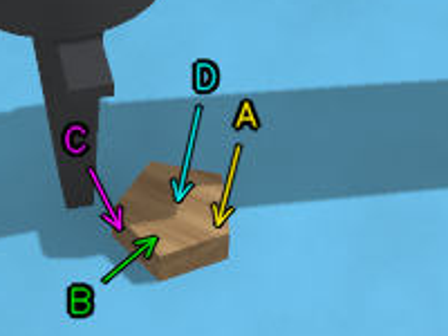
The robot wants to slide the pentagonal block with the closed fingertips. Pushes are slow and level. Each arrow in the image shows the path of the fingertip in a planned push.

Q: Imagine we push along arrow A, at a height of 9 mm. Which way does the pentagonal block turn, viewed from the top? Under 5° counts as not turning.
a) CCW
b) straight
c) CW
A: c
